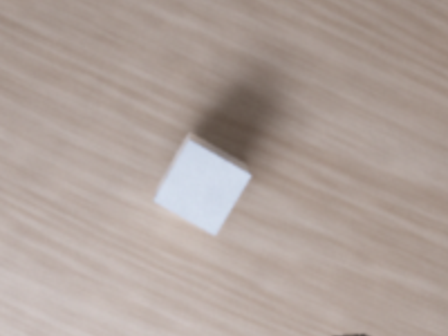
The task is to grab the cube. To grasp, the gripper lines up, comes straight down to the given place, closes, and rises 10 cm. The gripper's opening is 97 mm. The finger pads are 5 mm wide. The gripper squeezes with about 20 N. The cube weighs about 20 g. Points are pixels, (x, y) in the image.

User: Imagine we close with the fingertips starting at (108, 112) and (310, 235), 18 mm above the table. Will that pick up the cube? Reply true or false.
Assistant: true
